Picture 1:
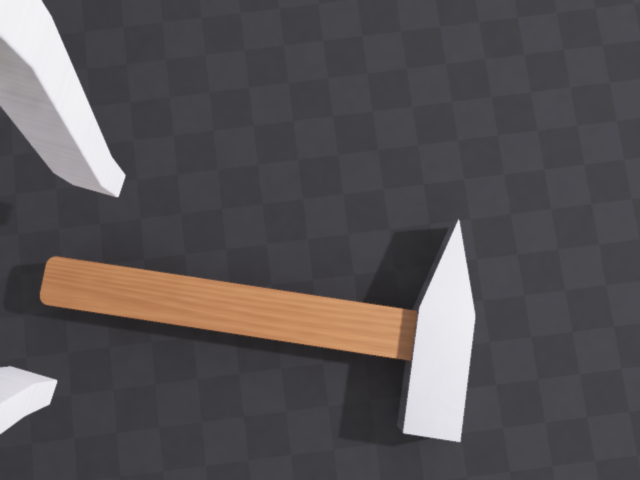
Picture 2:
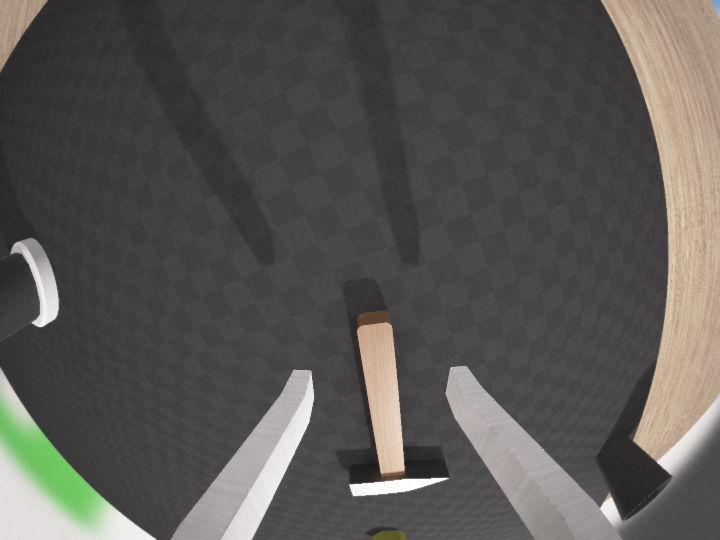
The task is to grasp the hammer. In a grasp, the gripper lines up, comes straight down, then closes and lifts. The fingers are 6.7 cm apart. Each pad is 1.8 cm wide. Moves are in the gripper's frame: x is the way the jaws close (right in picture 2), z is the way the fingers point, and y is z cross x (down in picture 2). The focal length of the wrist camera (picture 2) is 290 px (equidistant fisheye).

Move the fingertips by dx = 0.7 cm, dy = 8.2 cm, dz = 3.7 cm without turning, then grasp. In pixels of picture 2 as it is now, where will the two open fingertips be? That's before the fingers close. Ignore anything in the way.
(338, 435) and (427, 432)

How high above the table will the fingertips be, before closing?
0.7 cm

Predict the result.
It's held firmly, and lifts cleanly.

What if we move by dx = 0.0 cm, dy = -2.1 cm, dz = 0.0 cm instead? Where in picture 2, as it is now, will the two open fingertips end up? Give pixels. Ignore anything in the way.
(308, 348) and (453, 345)

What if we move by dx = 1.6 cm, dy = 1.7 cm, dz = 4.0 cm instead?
(349, 365) and (452, 361)

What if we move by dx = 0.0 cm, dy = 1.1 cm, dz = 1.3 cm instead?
(317, 385) and (439, 382)

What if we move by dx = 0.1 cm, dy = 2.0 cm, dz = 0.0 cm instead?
(317, 412) and (443, 409)

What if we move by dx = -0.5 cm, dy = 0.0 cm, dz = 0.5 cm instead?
(303, 377) and (435, 375)

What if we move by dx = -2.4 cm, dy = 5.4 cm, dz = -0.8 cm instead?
(280, 458) and (395, 461)
